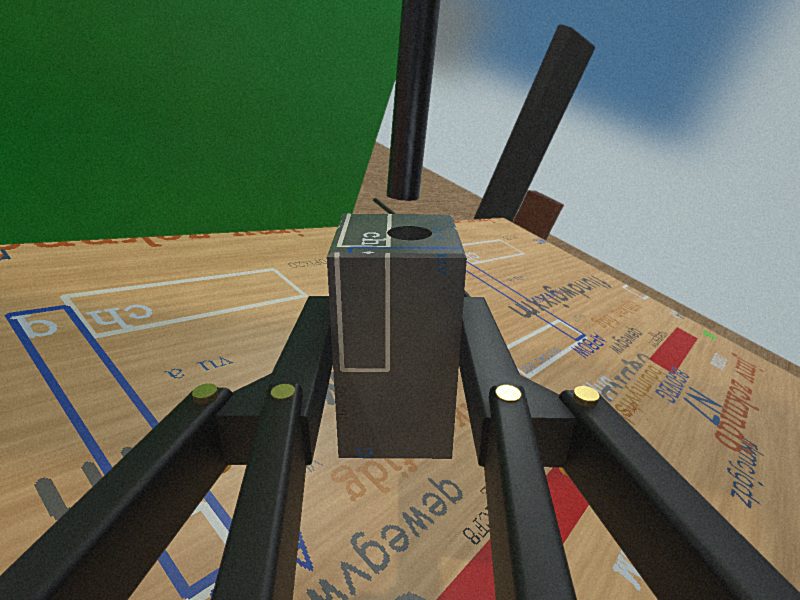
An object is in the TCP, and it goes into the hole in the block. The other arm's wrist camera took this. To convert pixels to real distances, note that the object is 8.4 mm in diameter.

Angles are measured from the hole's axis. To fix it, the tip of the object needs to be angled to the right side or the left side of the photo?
It needs to be angled to the right side.
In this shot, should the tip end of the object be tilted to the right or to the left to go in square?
It should be tilted to the right.
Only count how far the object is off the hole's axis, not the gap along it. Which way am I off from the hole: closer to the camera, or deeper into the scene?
Closer to the camera.
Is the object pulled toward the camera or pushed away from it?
pulled
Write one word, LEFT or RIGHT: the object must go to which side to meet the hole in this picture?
RIGHT
